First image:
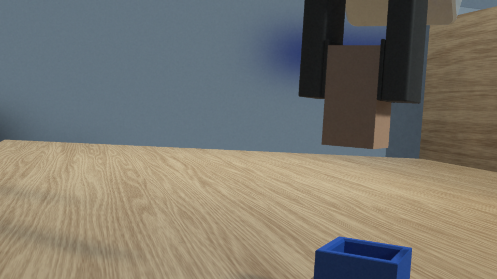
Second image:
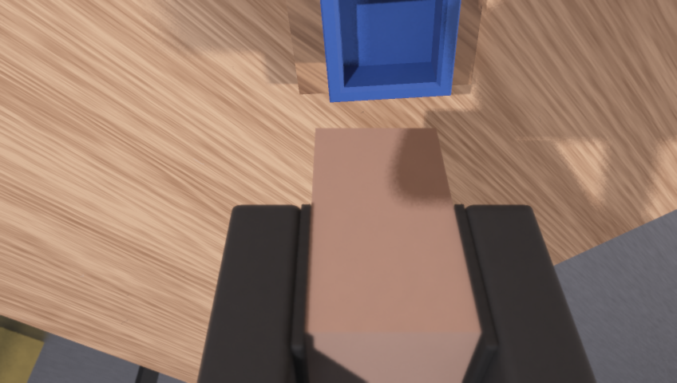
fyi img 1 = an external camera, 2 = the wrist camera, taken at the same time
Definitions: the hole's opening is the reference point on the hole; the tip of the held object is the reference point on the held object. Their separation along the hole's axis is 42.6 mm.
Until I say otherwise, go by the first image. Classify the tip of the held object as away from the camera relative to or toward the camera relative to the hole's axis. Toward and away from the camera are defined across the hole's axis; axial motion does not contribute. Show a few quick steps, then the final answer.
The first image: tip at (355, 146), hole at (365, 248)
The second image: tip at (372, 172), hole at (390, 44)
Let g be the gap along the axis, d the offset away from the first image's camera, and s the offset to the right in the first image
s ≈ -7.2 mm
In the first image it looks 41.2 mm out along the axis: 0.98 g + 0.22 d = 41.2
In the second image it looks 22.8 mm out along the axis: 0.49 g - 0.87 d - 0.08 s = 22.8
Solving: g = 42.4 mm, d = -1.7 mm
Answer: Toward
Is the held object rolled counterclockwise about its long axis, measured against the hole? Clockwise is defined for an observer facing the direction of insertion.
No
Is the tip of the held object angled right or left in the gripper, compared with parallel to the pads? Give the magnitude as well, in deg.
0°
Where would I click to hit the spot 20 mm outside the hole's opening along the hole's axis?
(369, 201)
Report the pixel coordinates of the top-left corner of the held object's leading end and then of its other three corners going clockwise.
(321, 144), (339, 143), (388, 147), (373, 149)
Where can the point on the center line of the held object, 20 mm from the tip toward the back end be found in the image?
(358, 98)
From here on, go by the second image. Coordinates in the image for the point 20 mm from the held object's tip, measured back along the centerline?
(378, 254)
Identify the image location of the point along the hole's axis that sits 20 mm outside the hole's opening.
(397, 90)
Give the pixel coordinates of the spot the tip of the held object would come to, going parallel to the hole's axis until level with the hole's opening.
(363, 57)
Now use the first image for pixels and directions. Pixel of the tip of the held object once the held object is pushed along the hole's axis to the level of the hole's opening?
(347, 247)
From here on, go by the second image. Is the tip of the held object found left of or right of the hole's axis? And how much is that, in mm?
7.0 mm left
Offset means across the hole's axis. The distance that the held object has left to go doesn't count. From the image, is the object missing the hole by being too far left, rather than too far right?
Yes
